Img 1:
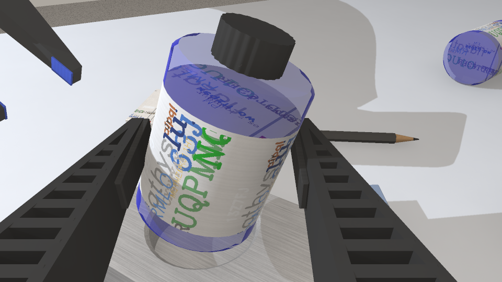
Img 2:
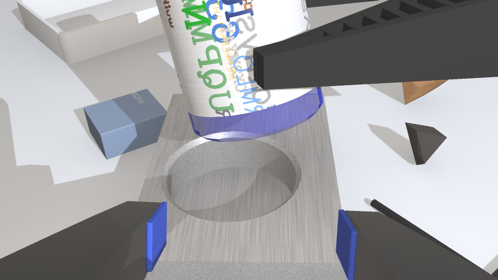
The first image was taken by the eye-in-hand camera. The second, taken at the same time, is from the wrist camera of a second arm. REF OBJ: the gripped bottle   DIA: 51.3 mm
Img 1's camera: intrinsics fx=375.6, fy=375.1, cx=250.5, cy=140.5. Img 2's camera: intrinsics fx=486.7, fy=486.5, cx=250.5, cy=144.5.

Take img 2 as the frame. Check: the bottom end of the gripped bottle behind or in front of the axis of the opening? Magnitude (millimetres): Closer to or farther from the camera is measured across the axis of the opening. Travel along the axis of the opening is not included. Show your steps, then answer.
Img 2: lower end at [258, 116], opening at [231, 171]
Img 1: lower end at [196, 207], opening at [203, 221]
Let g be the gap along the axis, d the offset away from img 2's camera, and s the offset to the right in img 2
s ≈ 11.6 mm
In img 2 it looks 20.4 mm out along the axis: 0.77 g + 0.64 d - 0.02 s = 20.4
In img 1 it looks 6.1 mm out along the axis: 0.7 g - 0.43 d - 0.58 s = 6.1
Solving: g = 21.9 mm, d = 5.9 mm
Answer: 5.9 mm behind

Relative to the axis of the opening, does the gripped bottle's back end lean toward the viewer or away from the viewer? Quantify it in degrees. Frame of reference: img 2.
16° away

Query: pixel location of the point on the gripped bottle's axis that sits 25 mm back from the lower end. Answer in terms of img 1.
[212, 162]

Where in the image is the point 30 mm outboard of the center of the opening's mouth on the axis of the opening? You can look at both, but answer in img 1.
[198, 173]

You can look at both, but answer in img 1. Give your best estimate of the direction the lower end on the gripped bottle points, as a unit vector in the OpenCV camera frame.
[-0.32, 0.81, 0.49]

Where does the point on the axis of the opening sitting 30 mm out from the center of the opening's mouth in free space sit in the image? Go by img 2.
[227, 108]

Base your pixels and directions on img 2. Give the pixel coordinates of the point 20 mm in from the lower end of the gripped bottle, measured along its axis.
[246, 67]

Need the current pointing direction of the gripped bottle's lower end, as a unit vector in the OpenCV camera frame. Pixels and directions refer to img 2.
[0.22, 0.91, 0.35]

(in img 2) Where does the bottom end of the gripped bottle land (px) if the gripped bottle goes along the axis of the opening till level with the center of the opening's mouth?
[259, 161]

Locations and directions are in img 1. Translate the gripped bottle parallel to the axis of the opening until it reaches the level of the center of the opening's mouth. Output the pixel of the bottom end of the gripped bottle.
[200, 241]

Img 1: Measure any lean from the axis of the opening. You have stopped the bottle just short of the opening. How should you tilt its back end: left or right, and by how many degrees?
Left, 19°

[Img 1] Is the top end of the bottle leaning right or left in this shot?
Right.
